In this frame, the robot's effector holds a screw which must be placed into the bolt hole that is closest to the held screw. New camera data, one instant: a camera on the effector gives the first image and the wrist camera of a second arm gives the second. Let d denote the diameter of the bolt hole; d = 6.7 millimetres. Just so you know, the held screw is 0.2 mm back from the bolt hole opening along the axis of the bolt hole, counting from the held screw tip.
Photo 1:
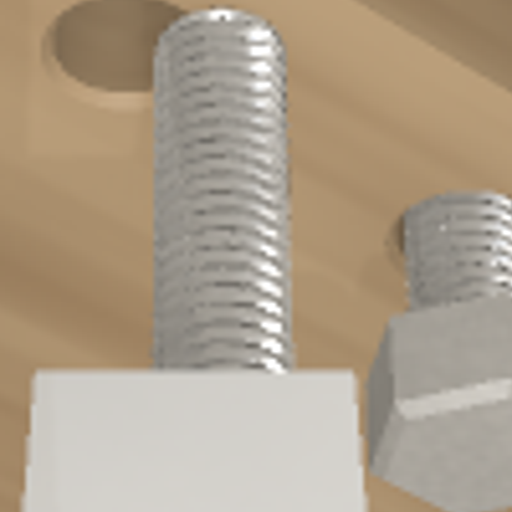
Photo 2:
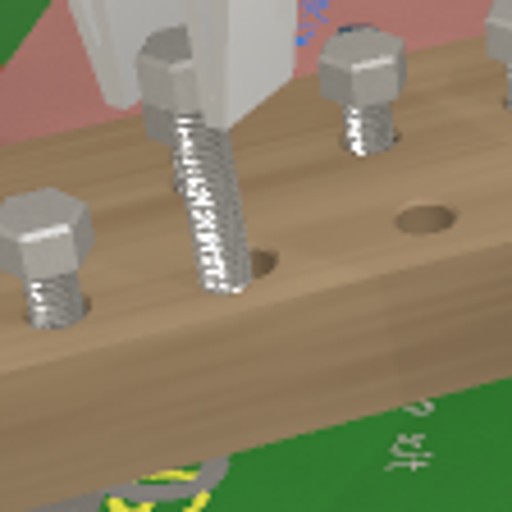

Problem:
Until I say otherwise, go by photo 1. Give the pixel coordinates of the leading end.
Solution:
(220, 48)
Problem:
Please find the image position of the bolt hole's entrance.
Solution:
(126, 53)
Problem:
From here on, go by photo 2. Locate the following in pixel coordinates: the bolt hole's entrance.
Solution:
(244, 261)
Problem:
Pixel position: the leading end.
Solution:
(226, 280)
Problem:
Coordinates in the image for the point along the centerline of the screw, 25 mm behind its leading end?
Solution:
(191, 76)
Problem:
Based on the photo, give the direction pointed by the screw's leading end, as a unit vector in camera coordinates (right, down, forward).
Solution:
[0.09, 0.85, 0.51]
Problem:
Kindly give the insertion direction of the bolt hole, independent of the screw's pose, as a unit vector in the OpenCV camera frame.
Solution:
[0.07, 0.85, 0.53]
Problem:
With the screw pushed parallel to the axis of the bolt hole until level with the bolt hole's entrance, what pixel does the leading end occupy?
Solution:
(226, 282)
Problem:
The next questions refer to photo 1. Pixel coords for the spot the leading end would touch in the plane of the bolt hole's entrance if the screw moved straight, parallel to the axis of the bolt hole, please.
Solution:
(220, 44)
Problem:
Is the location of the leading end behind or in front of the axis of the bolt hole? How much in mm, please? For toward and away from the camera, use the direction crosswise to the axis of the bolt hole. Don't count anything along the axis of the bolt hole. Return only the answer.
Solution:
In front, 0.6 mm
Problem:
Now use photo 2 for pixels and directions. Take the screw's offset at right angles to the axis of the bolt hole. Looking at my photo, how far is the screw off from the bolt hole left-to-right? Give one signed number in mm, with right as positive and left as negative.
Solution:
-2.3 mm
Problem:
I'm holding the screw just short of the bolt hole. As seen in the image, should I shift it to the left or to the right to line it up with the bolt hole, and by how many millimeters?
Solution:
To the right, 2.3 mm
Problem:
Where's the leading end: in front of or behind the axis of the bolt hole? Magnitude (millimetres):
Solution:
In front, 3.6 mm
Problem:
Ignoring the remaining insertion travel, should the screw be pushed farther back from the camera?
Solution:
Yes.
